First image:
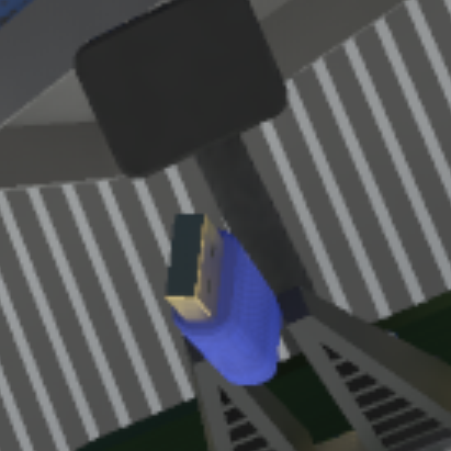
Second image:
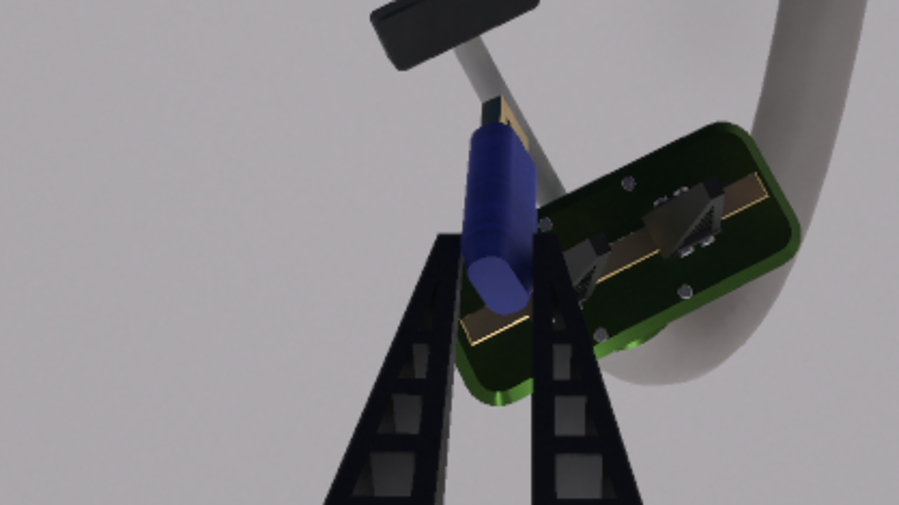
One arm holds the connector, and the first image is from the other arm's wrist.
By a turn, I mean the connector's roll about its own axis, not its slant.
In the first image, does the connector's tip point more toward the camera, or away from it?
Toward
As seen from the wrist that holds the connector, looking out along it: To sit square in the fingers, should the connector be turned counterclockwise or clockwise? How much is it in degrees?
26° clockwise
